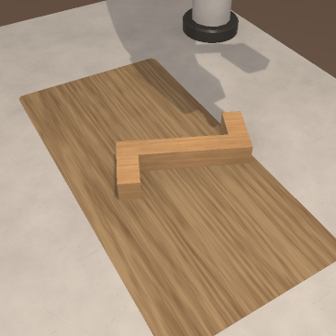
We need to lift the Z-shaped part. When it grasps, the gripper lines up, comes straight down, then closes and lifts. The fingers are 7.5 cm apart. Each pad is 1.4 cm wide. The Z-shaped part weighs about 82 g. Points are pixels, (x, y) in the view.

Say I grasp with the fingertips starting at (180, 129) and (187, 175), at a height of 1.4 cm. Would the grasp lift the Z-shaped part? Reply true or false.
true
